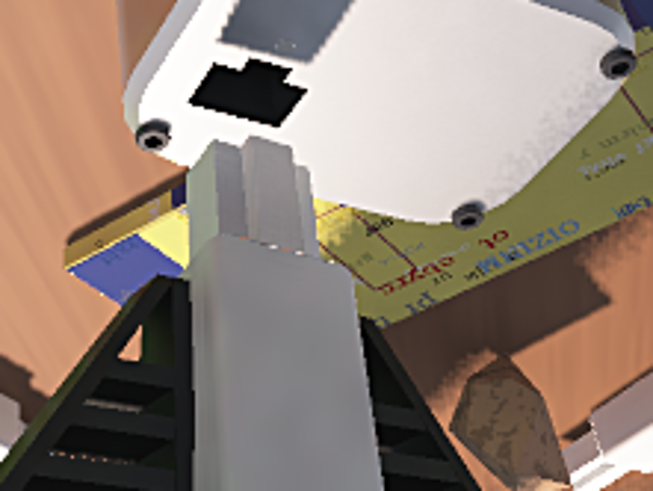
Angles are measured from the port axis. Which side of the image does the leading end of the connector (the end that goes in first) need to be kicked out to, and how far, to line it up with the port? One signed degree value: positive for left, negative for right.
2.9°

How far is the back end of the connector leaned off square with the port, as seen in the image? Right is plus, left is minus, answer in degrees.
-2.9°

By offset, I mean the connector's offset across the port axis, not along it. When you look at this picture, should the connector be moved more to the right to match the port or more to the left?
right

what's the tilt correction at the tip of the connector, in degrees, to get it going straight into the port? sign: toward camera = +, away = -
+2.0°

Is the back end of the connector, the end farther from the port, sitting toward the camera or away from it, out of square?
Toward the camera

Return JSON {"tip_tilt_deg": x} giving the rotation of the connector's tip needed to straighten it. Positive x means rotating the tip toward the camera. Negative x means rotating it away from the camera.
{"tip_tilt_deg": 2.0}
